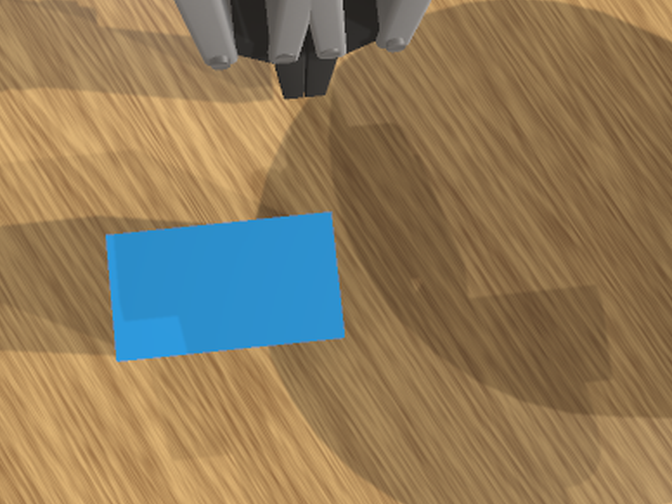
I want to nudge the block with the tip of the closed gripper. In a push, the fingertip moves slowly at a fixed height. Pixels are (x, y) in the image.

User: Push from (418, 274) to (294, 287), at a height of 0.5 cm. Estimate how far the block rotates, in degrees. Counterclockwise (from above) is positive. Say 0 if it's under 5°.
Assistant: 0

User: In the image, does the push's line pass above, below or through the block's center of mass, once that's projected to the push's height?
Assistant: Through it

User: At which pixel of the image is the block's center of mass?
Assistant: (231, 290)

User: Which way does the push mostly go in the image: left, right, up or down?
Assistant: left
